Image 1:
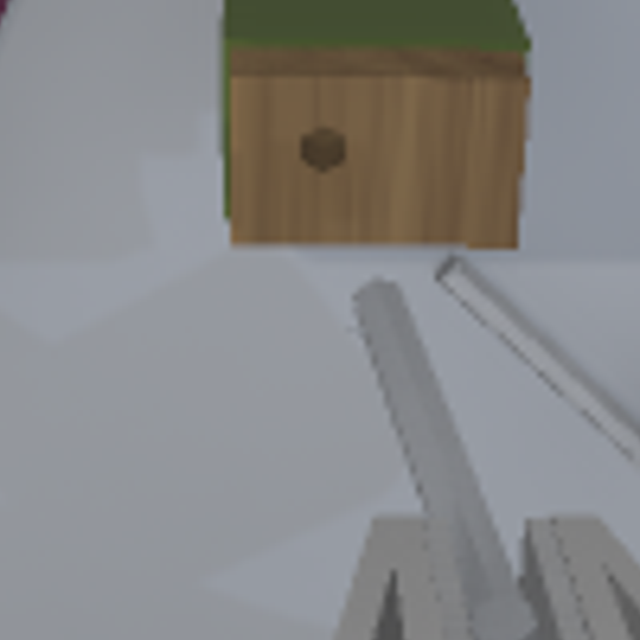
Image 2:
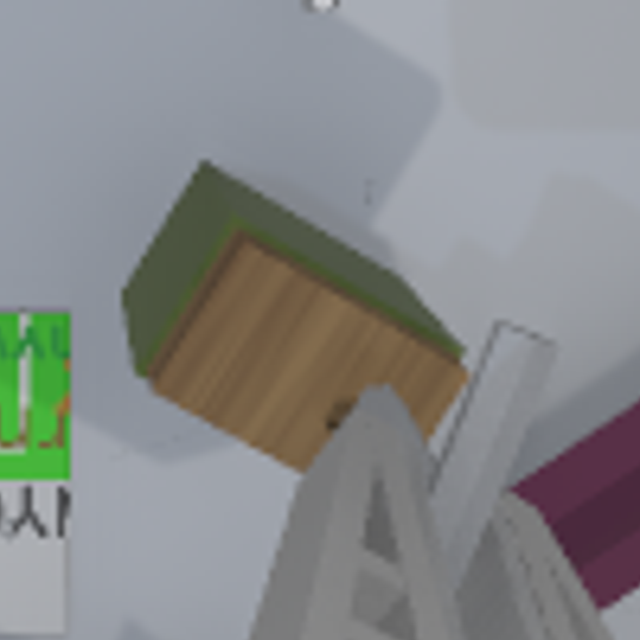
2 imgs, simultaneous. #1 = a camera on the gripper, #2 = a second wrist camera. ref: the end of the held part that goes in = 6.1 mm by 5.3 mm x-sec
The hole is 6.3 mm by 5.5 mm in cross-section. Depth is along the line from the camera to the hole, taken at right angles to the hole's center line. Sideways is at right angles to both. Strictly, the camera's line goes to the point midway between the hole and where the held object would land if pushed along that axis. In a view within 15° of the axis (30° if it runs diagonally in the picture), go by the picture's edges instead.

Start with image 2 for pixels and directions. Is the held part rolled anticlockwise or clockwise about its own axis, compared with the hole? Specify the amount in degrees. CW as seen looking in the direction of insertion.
Can't tell exactly from this view: probably between 0° and 33° anticlockwise. I'd look again from closer, or from another side.

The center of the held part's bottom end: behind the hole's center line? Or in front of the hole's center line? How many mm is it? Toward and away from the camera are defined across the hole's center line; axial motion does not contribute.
in front, 8.3 mm

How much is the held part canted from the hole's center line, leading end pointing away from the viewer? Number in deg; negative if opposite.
+9

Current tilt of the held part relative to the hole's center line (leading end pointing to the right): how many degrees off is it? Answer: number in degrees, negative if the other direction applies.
+2

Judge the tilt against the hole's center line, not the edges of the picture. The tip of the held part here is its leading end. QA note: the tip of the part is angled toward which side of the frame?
Right
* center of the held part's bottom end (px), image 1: (376, 298)
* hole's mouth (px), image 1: (323, 149)
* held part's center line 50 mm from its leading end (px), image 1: (495, 616)
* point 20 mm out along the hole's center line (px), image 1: (329, 228)
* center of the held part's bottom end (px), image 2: (379, 408)
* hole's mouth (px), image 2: (347, 420)
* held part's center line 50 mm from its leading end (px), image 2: (436, 528)
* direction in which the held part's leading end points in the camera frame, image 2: [0.01, -0.10, 0.99]
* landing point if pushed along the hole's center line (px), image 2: (345, 353)
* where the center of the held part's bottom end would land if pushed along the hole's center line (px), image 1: (365, 204)
